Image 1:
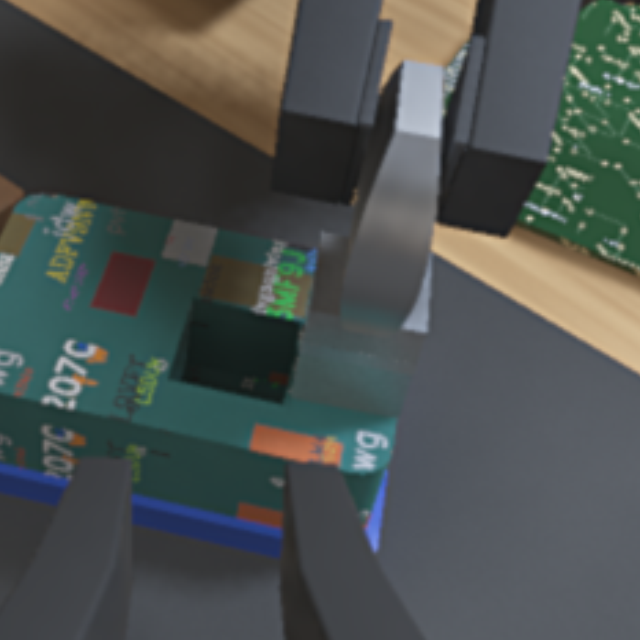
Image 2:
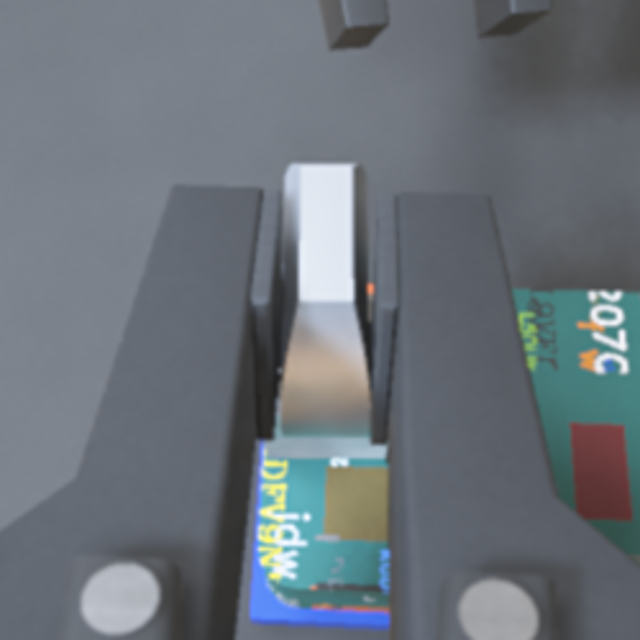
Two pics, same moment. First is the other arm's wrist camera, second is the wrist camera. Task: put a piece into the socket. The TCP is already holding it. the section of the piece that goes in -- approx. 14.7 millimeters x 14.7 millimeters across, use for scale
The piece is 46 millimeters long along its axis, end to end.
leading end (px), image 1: [348, 369]
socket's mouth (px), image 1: [236, 349]
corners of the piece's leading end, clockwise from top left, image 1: [305, 324], [402, 342], [395, 418], [292, 398]
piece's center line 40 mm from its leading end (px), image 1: [408, 142]
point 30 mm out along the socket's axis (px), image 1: [261, 185]
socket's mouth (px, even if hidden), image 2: [449, 403]
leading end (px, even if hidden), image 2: [325, 402]
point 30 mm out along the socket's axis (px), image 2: [481, 307]
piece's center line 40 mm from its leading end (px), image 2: [326, 263]
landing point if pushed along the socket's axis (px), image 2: [325, 403]
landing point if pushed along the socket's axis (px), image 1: [348, 370]
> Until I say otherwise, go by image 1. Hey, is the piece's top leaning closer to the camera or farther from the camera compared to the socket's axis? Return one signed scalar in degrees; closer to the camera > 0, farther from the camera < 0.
0.0
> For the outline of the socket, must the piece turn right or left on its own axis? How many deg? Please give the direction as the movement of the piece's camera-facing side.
left, 2.0 deg
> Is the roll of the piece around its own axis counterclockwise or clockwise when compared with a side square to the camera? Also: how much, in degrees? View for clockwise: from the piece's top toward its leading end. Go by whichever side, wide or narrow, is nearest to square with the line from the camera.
counterclockwise, 5.6 deg
